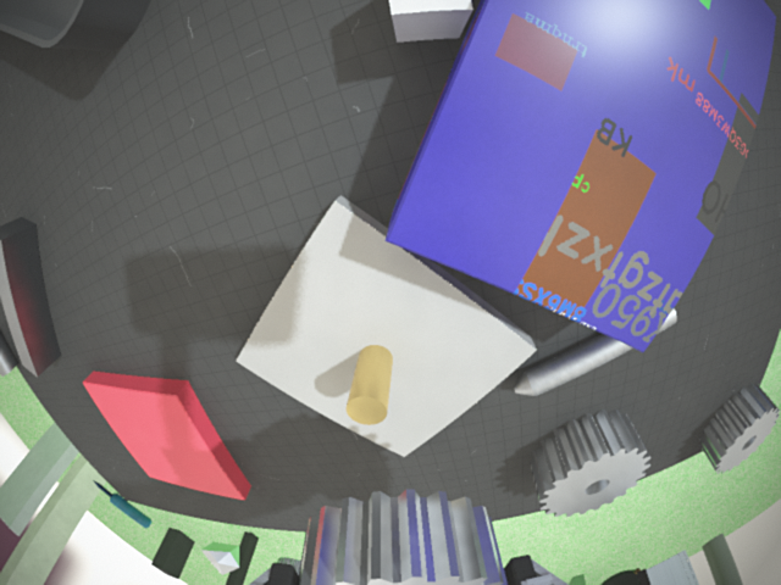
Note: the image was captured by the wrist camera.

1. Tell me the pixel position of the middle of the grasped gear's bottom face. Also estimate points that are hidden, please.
[399, 537]

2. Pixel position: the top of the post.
[366, 411]

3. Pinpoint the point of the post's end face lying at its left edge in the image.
[345, 409]

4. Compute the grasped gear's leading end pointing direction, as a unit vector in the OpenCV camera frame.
[0.00, -0.37, 0.93]

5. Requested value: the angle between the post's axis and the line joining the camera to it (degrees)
47°

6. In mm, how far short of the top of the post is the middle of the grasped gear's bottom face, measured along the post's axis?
21.6 mm

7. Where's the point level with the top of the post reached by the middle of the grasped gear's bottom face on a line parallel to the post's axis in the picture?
[403, 482]

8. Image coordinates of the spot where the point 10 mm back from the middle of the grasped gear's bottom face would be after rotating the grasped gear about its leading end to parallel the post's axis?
[397, 566]

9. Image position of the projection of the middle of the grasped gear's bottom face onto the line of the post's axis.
[354, 476]

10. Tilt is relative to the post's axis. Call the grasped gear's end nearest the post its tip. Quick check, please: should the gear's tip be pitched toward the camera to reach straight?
Yes

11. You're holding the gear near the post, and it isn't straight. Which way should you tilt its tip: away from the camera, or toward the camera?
toward

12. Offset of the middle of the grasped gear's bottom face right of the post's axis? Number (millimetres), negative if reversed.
13.3

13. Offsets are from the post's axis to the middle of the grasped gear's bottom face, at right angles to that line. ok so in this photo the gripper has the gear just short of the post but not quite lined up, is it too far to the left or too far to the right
too far to the right

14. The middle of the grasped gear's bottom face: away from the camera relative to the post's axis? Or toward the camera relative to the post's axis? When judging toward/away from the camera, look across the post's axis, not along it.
away

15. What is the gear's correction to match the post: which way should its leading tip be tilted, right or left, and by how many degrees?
Right, 5 degrees

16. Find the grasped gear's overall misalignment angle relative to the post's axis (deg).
7°

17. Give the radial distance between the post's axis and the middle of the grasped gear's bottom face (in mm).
37.2 mm
